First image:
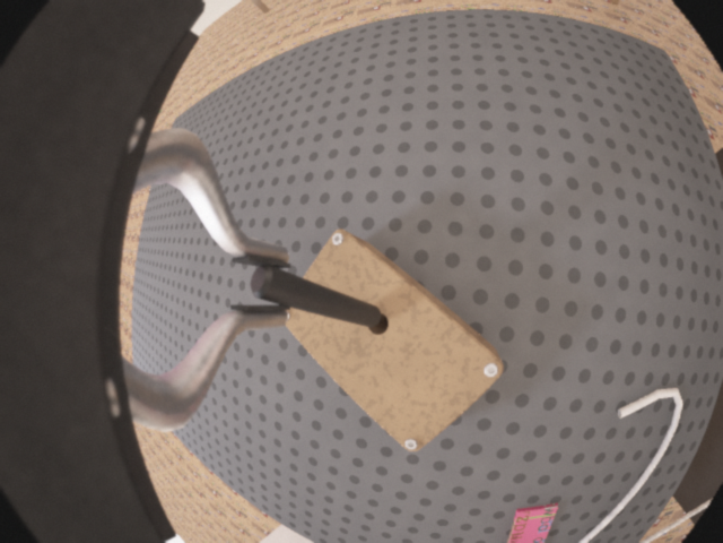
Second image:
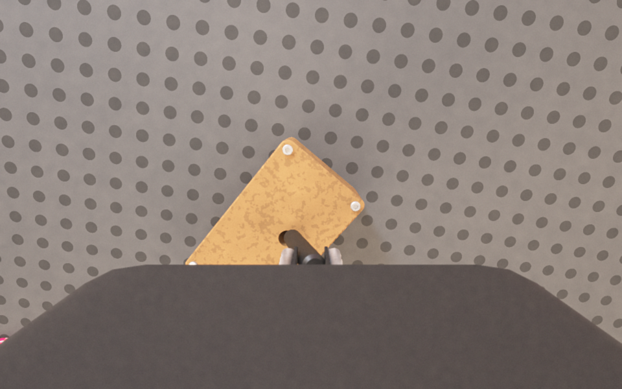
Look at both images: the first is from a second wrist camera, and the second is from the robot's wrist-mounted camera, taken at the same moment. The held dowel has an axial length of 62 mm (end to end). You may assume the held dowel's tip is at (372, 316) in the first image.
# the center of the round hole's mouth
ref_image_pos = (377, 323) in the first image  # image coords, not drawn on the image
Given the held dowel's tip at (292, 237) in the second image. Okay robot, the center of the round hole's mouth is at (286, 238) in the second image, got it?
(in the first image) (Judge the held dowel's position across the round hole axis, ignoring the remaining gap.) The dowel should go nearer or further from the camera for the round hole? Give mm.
Nearer, 1.0 mm.

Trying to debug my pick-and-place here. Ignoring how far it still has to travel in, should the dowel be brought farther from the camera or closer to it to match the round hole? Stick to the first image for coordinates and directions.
Closer

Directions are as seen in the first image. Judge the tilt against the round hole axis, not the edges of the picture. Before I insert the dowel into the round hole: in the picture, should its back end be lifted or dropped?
Dropped

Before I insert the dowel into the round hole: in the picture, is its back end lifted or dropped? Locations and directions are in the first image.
Lifted

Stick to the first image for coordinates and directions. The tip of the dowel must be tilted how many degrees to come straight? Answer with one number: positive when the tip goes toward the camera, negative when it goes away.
-8.2°

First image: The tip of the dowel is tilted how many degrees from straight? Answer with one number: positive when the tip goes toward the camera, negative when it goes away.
+8.2°

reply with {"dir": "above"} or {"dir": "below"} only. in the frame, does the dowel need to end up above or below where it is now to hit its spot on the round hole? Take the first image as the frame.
{"dir": "below"}
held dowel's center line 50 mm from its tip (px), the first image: (288, 290)
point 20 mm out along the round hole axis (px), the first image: (360, 327)
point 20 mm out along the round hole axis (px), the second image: (283, 252)
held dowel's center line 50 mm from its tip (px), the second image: (308, 259)
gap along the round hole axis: 2.2 mm
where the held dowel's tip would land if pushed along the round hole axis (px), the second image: (292, 236)
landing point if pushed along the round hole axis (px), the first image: (374, 316)
